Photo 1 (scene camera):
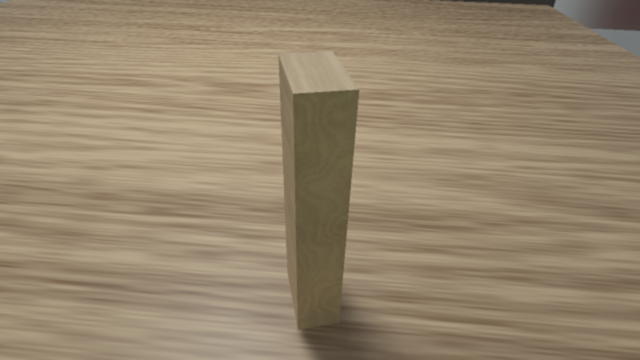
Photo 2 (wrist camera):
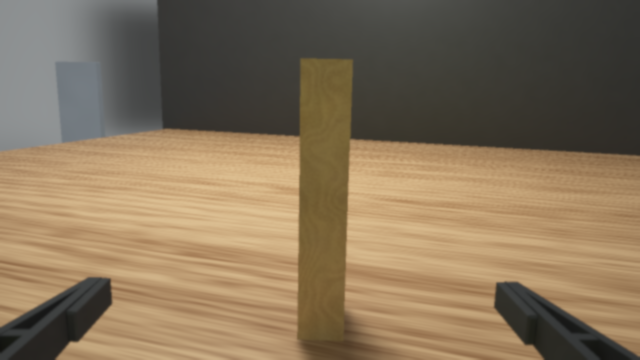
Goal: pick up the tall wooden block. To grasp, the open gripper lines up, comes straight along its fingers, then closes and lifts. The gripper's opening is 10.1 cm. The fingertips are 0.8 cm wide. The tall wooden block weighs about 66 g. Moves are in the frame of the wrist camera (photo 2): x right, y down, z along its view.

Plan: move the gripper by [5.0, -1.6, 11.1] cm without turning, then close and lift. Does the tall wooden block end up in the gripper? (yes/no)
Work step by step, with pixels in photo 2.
Open fingertips: [312, 205] and [514, 208]
Their height above the table: 6.0 cm
Way in: a finger hits the tall wooden block at [311, 224].
Answer: no
